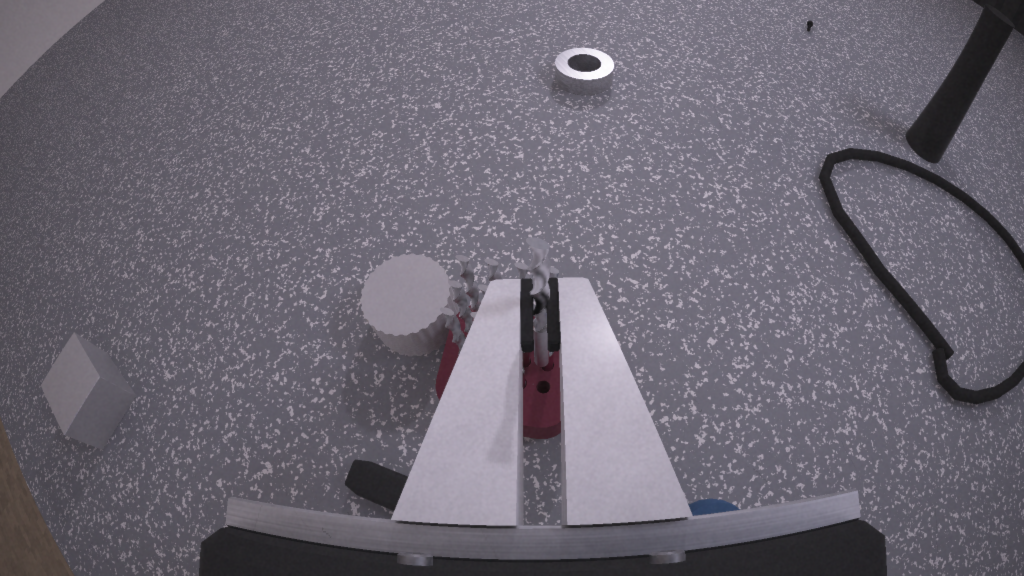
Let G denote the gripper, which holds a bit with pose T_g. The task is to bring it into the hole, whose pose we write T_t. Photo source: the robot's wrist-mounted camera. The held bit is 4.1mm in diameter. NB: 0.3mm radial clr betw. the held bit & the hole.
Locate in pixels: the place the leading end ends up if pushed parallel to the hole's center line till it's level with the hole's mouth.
(542, 389)
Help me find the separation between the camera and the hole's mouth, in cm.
16.4 cm
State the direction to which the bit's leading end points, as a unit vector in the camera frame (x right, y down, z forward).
[0.07, 0.42, 0.90]
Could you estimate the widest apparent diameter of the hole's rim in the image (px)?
14
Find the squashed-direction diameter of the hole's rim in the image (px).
13
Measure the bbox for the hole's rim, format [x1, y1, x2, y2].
[536, 380, 550, 393]
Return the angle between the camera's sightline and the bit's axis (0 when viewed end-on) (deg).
16.2
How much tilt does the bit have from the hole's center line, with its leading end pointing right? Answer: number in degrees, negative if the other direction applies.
0.0
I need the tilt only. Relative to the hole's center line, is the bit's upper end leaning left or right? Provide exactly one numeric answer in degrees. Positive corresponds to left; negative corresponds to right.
0.0
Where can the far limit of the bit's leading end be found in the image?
(541, 355)
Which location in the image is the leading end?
(541, 360)
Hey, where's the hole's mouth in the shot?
(543, 386)
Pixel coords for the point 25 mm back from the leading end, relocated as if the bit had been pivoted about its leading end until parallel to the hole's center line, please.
(540, 323)
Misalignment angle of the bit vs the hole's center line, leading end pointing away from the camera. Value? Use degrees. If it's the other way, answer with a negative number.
4.6
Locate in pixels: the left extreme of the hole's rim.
(536, 387)
